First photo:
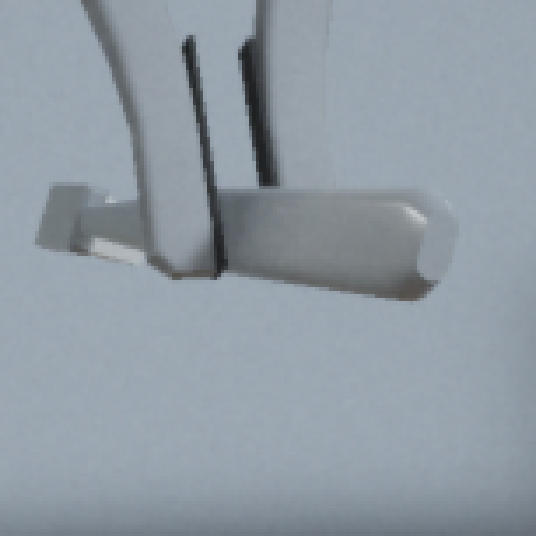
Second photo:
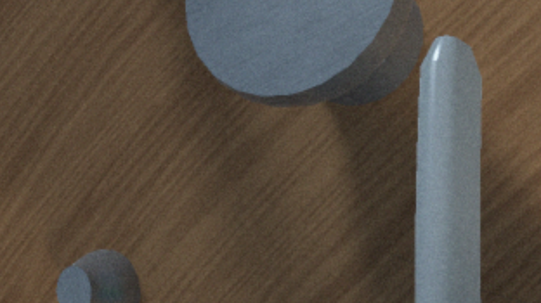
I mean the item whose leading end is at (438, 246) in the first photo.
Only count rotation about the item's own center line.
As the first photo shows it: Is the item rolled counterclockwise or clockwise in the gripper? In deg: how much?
clockwise, 17 deg
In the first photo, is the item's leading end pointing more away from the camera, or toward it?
toward
